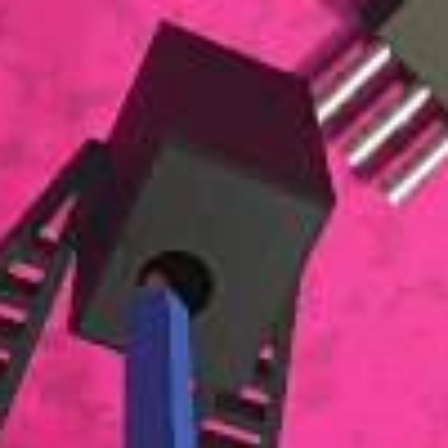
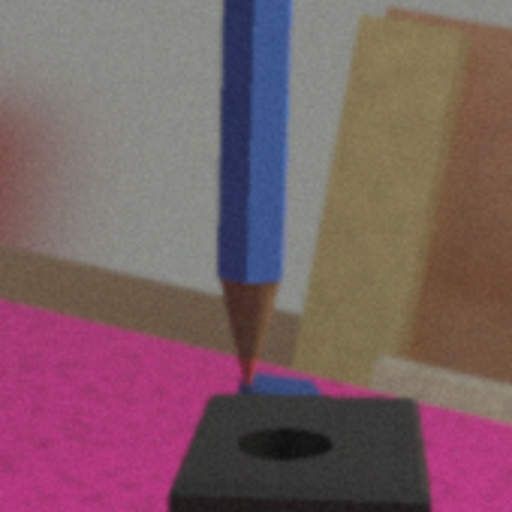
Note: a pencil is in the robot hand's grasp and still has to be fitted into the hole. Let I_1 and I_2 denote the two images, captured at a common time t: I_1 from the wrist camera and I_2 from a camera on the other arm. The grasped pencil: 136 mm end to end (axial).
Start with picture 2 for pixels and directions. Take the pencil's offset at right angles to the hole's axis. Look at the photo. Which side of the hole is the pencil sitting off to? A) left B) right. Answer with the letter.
A
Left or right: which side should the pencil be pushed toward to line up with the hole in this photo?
right
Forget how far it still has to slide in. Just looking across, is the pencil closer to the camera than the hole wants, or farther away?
farther away
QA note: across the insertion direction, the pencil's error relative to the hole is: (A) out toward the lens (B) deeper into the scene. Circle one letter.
B
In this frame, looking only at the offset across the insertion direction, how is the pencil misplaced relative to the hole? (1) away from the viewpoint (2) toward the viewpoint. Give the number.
1
